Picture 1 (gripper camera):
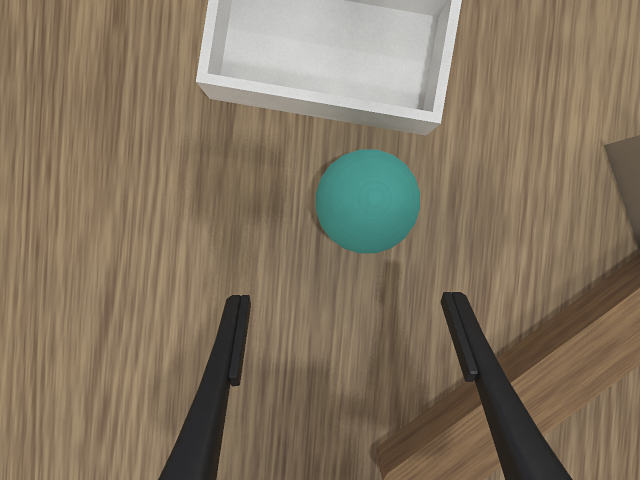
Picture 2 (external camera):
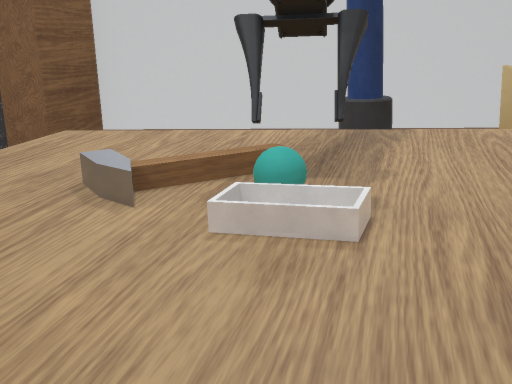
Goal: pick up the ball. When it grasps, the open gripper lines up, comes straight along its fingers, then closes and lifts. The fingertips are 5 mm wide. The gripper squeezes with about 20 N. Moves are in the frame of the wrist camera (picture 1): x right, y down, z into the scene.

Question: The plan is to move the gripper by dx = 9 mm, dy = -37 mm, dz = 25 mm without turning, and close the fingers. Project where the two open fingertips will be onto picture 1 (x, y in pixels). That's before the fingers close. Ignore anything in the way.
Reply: [285, 193] and [445, 191]

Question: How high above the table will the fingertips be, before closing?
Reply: 32 mm

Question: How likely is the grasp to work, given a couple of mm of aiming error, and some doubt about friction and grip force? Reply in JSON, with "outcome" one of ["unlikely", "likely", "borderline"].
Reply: {"outcome": "borderline"}
